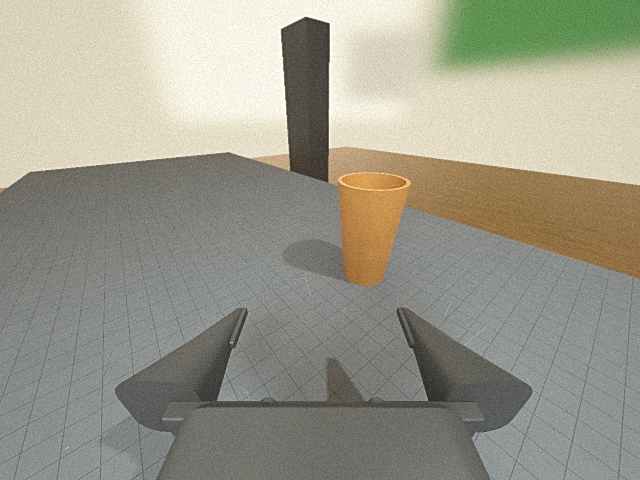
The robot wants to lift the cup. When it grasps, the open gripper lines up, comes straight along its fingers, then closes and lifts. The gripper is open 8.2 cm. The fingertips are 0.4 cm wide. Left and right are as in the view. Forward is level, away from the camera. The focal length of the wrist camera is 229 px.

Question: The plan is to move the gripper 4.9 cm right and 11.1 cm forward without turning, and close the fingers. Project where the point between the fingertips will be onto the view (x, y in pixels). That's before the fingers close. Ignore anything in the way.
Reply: (371, 224)

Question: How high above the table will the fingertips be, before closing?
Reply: 6.6 cm

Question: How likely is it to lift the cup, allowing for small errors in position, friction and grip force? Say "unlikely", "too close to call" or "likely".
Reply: likely

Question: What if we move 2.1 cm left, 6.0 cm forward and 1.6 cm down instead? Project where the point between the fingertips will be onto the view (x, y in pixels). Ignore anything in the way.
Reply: (295, 268)

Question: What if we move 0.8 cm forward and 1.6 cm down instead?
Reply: (321, 318)

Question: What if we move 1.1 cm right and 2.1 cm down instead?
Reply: (340, 335)

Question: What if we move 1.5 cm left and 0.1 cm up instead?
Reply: (294, 309)

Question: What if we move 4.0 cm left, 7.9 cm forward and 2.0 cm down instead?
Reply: (276, 260)

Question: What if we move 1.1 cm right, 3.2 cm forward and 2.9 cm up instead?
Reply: (339, 236)

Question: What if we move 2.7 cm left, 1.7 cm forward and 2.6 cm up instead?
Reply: (273, 253)

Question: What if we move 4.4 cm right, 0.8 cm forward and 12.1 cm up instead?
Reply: (457, 18)
